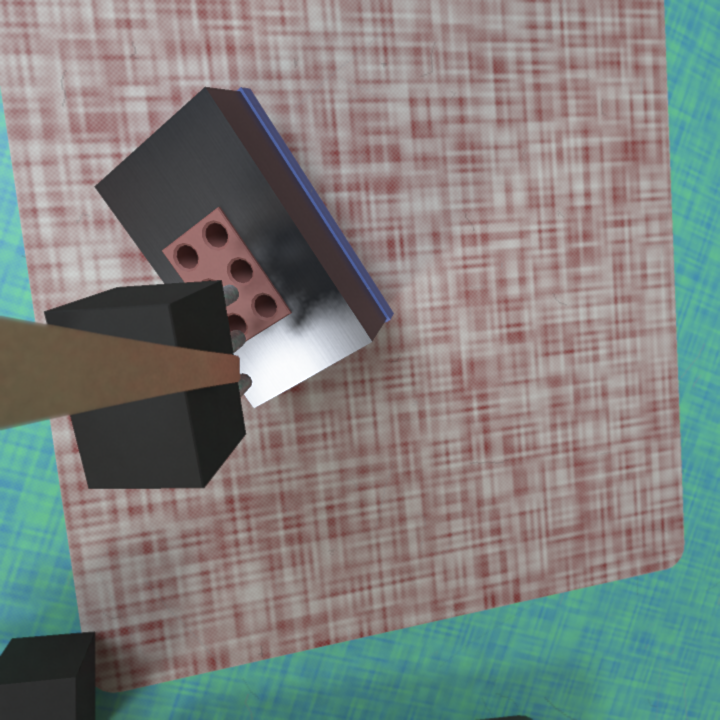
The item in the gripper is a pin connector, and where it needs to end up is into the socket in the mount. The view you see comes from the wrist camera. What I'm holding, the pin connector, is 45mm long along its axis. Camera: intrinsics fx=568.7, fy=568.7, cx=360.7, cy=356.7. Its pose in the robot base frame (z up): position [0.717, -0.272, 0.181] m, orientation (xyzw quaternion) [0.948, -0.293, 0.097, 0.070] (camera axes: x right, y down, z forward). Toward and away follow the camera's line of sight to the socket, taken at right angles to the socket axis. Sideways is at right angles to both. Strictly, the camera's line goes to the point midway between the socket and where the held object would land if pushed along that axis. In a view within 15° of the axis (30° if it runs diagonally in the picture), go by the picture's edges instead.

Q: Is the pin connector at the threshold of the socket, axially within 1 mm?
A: No
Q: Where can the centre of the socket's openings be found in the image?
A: [225, 282]
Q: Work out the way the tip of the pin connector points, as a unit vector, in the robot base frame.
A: [0.42, -0.01, -0.91]
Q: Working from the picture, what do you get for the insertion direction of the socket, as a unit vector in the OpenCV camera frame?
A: [0.24, -0.36, 0.90]
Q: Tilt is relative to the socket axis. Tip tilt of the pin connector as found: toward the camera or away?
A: As found, the tip is tilted 7° away from the camera.
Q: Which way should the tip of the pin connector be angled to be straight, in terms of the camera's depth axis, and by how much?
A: Toward the camera, 7°
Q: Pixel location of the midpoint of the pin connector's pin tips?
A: [215, 339]
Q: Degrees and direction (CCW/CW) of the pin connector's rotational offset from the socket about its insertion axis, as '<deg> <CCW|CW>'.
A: 28 CW
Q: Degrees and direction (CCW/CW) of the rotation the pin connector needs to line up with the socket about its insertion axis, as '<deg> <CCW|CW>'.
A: 28 CCW
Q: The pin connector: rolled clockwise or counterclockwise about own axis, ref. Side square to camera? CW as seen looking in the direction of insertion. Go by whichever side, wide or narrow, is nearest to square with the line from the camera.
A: Clockwise
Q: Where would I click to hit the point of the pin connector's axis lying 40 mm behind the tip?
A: [139, 393]
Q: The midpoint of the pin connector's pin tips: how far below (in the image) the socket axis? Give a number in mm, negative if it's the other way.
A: 11.7
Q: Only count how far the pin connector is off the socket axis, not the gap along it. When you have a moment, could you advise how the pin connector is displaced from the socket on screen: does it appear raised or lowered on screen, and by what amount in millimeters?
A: Lowered, 11.7 mm
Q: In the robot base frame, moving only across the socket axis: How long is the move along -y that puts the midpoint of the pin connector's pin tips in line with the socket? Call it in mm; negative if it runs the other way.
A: -11.7
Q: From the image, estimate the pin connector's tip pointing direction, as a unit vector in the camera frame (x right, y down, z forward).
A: [0.14, -0.30, 0.94]
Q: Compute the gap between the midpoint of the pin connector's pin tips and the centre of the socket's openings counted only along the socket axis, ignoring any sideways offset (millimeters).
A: 18.6 mm
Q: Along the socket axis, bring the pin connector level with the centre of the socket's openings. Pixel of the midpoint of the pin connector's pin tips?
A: [245, 318]
